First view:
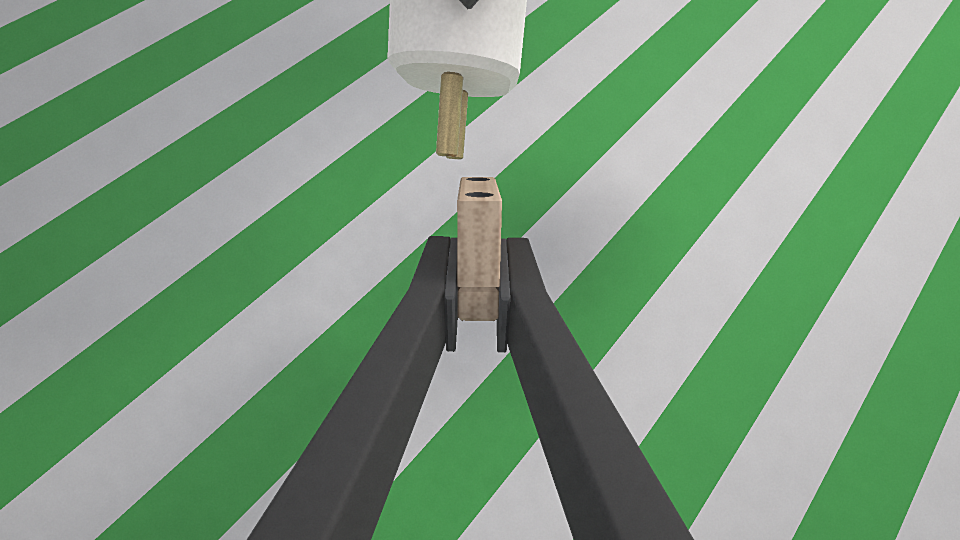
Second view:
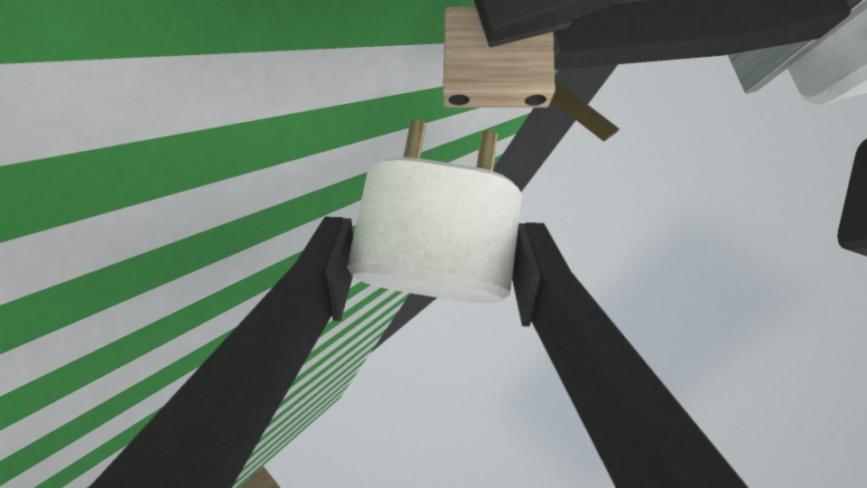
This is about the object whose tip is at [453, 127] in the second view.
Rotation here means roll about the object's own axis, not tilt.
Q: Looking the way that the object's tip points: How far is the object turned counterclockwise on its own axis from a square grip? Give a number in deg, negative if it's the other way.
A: 0
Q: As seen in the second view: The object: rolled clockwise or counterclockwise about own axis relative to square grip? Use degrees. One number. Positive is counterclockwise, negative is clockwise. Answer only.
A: 0
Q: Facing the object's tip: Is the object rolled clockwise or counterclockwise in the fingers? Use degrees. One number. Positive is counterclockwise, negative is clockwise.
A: 0
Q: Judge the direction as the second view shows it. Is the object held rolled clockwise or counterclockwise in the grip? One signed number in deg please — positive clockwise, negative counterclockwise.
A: 0
